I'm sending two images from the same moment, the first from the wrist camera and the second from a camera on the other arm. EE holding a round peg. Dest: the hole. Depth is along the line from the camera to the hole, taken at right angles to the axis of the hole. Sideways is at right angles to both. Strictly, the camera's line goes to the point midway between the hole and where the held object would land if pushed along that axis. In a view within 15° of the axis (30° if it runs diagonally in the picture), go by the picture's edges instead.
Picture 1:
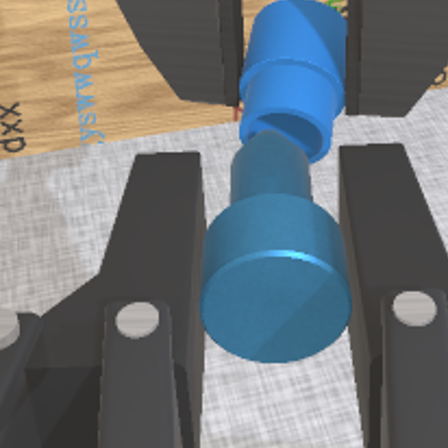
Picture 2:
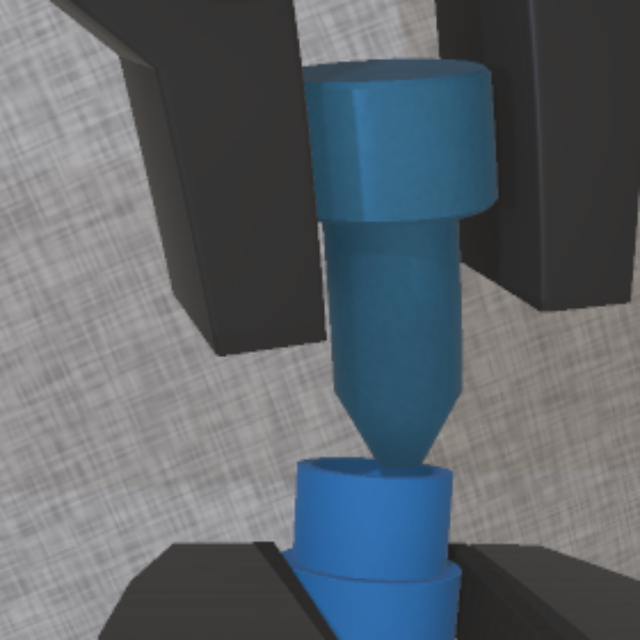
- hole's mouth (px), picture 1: (284, 138)
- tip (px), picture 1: (268, 141)
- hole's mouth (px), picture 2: (375, 467)
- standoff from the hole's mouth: 0.9 mm
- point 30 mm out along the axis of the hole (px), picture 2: (382, 151)
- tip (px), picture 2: (399, 458)
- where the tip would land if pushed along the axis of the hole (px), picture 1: (269, 136)
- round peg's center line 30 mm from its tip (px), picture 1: (274, 273)
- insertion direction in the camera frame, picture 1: [0.14, -0.68, 0.72]
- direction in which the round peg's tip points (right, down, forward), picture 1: [-0.02, -0.46, 0.89]
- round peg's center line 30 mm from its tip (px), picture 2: (384, 145)
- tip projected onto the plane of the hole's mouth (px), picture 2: (399, 467)
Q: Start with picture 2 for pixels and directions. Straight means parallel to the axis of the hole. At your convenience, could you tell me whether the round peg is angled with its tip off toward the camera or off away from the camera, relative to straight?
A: Away
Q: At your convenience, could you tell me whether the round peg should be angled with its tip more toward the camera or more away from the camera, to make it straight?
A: Toward
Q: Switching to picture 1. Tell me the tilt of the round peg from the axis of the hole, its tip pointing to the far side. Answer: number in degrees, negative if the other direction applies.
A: 17.1
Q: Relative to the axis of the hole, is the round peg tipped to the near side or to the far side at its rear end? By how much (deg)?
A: near side, 17.1 degrees
